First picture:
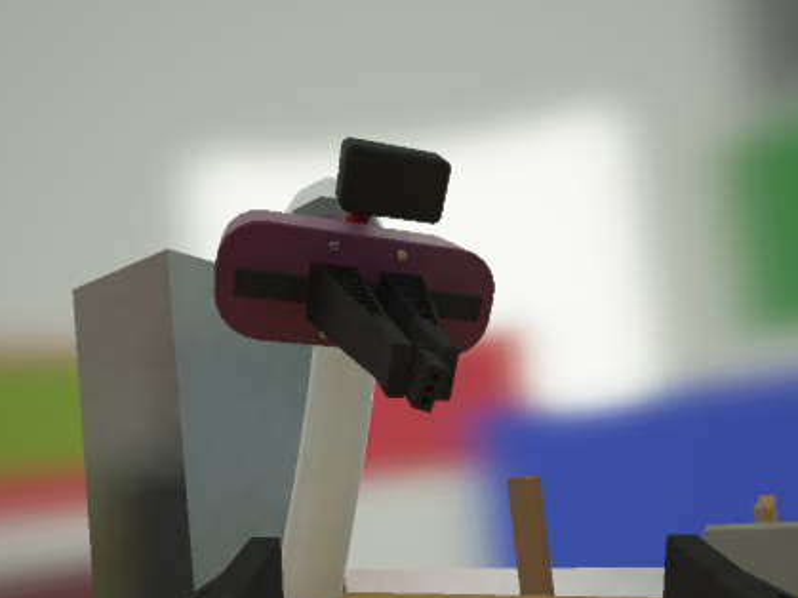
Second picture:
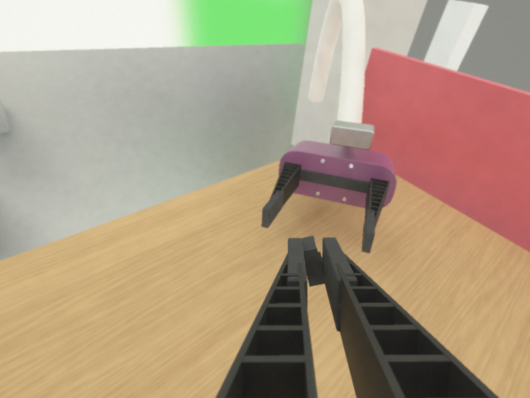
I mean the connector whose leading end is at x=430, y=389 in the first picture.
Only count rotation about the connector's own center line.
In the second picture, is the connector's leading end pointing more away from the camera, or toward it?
Away
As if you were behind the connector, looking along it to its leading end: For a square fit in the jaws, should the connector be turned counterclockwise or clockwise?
Clockwise
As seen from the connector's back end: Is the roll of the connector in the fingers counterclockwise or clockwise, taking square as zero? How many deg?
Counterclockwise, 13°
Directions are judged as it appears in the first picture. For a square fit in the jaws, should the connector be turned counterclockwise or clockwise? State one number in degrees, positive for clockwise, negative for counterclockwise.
-13
